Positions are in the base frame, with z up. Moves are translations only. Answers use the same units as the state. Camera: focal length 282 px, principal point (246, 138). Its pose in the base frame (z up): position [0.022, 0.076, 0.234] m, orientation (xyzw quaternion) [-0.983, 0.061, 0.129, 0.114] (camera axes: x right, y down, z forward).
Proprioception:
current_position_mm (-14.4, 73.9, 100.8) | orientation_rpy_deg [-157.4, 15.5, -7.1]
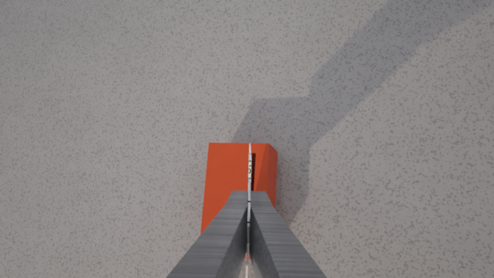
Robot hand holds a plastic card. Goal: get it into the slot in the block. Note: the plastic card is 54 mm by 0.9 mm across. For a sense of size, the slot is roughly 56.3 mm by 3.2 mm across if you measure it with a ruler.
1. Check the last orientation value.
[-157.4, 15.5, -7.1]
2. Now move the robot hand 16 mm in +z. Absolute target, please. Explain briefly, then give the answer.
Now at (-14.4, 73.9, 100.8)
Move by (0.0, 0.0, 16.0)
x: -14.4 + 0.0 = -14.4
y: 73.9 + 0.0 = 73.9
z: 100.8 + 16.0 = 116.8
So: (-14.4, 73.9, 116.8)
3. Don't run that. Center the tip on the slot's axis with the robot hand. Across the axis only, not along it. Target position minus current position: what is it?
(-1.0, -6.2, 0.0)
